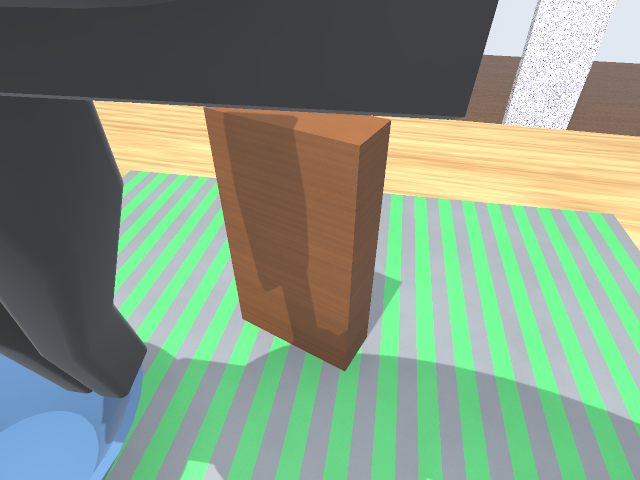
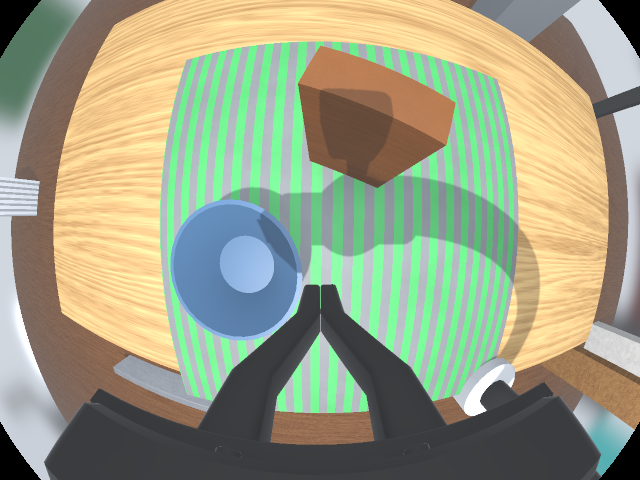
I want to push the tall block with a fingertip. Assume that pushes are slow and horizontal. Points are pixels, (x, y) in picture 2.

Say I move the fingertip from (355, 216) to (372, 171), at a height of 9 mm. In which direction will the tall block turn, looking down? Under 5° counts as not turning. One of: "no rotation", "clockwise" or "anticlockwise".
anticlockwise

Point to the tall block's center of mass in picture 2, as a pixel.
(359, 137)
